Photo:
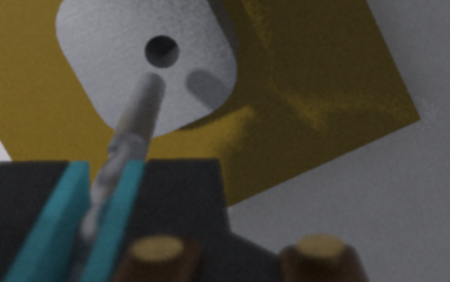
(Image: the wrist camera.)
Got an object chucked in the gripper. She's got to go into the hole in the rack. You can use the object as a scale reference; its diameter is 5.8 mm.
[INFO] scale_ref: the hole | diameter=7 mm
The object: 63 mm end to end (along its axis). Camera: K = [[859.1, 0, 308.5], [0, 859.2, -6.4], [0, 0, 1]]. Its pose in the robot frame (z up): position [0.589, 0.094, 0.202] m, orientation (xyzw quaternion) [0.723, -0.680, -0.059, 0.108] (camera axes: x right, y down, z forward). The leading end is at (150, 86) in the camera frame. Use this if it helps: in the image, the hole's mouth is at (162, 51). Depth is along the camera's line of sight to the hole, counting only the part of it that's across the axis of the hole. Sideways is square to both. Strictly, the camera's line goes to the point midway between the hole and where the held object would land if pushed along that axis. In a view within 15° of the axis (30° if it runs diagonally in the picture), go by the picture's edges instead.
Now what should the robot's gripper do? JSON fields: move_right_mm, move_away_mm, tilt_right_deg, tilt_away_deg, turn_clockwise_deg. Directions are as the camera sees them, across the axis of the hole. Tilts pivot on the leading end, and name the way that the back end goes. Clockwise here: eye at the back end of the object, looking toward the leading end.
{"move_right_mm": 0.0, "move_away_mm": -0.1, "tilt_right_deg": 0, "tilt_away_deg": 0, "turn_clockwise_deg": 0}
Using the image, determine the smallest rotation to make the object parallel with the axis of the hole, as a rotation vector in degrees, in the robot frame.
[0, 0, 0]
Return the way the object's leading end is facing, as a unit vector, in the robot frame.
[0.00, 0.00, -1.00]
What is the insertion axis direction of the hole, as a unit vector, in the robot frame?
[0.00, 0.00, -1.00]
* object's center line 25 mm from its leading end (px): (130, 143)
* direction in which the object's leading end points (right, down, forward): [-0.06, -0.24, 0.97]
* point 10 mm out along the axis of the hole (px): (156, 67)
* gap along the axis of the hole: 19.9 mm
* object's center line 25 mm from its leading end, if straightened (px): (130, 143)
